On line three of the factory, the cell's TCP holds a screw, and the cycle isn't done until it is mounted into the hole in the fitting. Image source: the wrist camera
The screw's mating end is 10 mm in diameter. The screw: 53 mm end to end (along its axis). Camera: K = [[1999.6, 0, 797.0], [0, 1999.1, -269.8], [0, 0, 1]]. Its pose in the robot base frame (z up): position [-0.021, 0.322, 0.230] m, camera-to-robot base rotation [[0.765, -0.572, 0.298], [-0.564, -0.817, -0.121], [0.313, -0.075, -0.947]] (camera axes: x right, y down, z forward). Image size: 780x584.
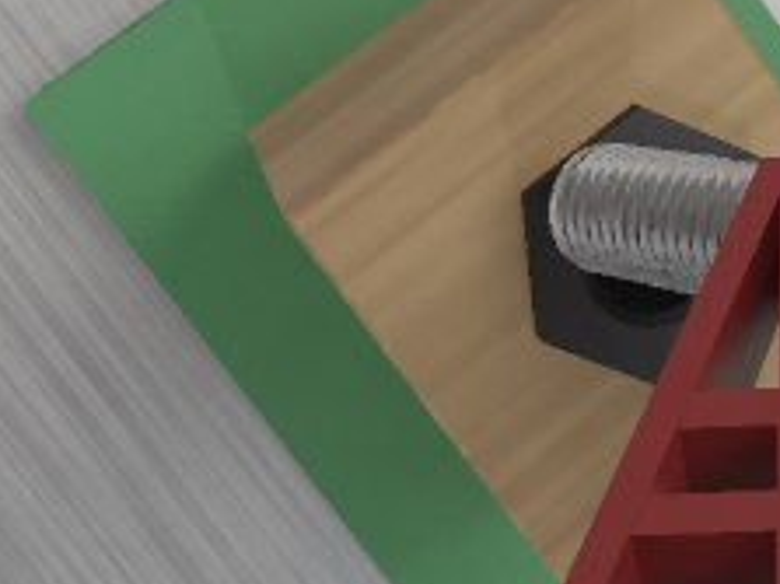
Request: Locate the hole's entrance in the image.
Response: (655, 248)

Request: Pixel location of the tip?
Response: (599, 205)

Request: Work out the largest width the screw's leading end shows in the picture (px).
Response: 127

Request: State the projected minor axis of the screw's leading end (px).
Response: 100

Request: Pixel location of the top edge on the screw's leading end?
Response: (598, 143)

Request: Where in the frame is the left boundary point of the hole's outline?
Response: (590, 252)

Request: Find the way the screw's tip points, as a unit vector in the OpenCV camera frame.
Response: [-0.64, 0.08, 0.76]

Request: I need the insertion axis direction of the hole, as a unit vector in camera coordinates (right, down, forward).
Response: [-0.31, 0.07, 0.95]

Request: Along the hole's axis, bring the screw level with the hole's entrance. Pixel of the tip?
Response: (590, 200)

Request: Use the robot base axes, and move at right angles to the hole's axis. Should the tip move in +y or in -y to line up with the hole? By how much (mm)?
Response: 6.4 mm -y

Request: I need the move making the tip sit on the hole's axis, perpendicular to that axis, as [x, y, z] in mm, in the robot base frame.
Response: [1.8, -6.4, 0.0]

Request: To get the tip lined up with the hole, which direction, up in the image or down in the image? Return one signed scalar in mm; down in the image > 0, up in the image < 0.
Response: 4.1

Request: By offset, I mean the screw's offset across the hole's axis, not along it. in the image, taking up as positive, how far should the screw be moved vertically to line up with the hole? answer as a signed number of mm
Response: -4.1 mm

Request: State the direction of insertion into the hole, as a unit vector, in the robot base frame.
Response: [0.00, 0.00, -1.00]

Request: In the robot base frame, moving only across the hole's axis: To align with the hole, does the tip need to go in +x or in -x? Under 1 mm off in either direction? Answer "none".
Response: +x

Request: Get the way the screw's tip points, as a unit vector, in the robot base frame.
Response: [-0.31, 0.21, -0.93]

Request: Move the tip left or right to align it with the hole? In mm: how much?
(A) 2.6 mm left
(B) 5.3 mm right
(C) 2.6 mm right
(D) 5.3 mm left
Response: B

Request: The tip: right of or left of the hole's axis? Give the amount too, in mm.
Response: 5.3 mm left

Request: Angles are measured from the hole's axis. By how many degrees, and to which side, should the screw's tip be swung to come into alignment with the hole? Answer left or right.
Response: 22 degrees, right

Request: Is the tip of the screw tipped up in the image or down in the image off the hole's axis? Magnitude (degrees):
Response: 1° down

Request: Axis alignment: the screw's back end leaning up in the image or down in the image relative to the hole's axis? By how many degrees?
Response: 1° up
